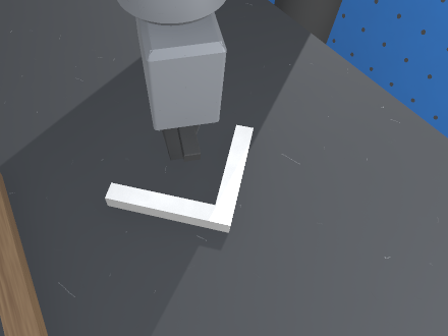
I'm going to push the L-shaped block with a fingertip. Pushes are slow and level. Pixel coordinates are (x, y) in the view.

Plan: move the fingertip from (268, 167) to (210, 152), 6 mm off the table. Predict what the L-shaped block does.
It slides, and turns counterclockwise by about 30° (seen from above).
